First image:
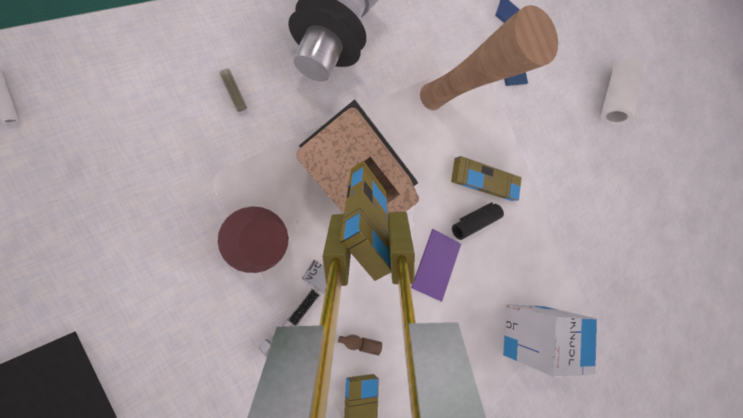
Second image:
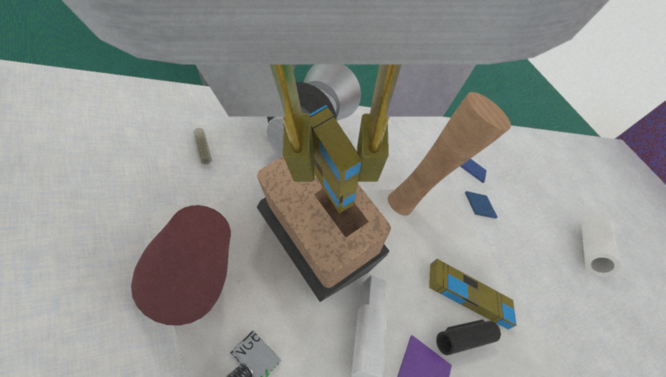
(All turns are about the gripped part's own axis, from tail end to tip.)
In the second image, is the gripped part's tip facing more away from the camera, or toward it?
away

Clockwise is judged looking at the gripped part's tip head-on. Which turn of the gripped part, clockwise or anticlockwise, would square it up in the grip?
anticlockwise
